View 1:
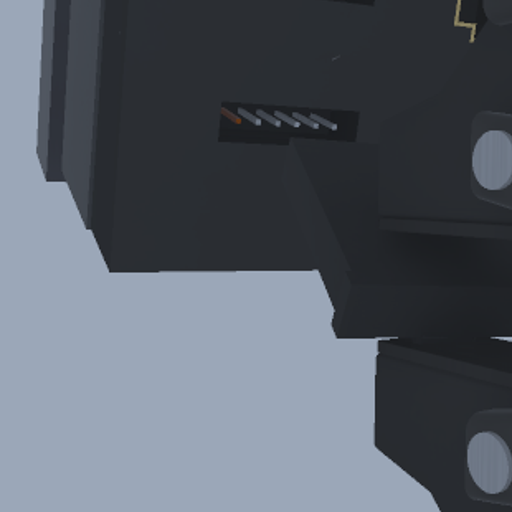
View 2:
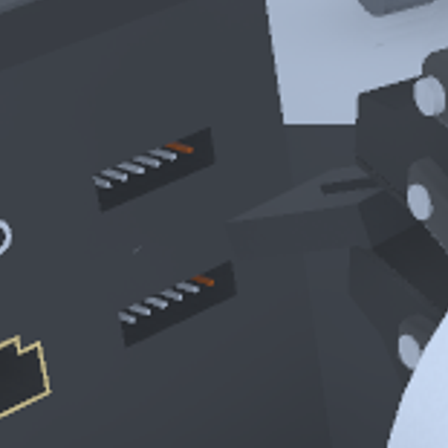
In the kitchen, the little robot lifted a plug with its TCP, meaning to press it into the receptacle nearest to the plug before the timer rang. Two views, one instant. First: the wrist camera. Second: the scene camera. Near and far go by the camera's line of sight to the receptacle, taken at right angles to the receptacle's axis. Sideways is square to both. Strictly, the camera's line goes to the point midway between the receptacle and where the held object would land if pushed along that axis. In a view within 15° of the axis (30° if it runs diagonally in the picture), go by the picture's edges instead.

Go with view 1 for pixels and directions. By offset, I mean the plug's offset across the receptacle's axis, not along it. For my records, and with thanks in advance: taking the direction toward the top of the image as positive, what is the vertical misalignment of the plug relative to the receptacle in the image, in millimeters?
+1.0 mm
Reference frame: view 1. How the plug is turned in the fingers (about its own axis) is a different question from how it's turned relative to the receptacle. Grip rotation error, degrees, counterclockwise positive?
-2.4°
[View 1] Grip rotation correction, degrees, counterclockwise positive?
+2.4°
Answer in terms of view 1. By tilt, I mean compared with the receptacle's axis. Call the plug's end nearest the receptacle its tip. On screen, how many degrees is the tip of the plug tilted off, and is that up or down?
16.9°, up
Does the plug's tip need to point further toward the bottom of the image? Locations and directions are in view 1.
Yes
